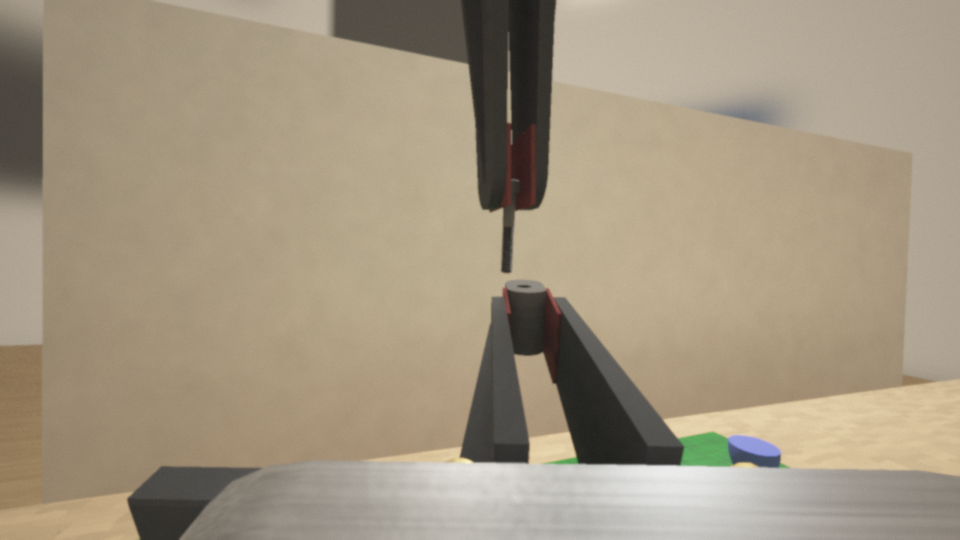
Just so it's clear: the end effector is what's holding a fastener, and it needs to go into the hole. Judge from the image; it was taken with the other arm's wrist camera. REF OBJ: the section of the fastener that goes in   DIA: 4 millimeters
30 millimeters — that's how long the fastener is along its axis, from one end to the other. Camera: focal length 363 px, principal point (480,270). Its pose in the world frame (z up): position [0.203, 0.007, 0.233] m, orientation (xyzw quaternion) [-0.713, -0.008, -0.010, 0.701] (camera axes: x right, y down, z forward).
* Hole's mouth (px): (523,286)
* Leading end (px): (506,271)
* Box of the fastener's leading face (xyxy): [500, 269, 512, 273]
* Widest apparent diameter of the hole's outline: 15 px
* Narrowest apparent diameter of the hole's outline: 3 px
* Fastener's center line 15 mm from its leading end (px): (508,227)
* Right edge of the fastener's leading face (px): (512,271)
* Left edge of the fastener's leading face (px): (500,271)
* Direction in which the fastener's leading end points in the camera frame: [-0.02, 0.95, 0.33]
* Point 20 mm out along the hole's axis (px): (525,227)
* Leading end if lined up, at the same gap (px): (524,270)
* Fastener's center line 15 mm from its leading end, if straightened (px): (507,226)
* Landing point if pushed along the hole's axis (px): (506,287)
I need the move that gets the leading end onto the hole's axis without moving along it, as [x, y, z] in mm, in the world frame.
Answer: [6.2, 1.8, 0.4]
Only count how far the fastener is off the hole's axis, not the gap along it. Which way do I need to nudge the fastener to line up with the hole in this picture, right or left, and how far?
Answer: Right, 6.0 mm
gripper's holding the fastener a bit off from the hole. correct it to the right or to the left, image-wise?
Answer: to the right
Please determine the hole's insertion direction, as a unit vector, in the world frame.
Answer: [0.02, 0.14, -0.99]
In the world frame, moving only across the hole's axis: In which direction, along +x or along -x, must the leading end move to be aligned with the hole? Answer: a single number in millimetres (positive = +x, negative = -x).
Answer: 6.2
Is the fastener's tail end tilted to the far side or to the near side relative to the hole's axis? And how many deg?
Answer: 10 deg to the near side
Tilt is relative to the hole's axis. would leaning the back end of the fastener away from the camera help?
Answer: yes
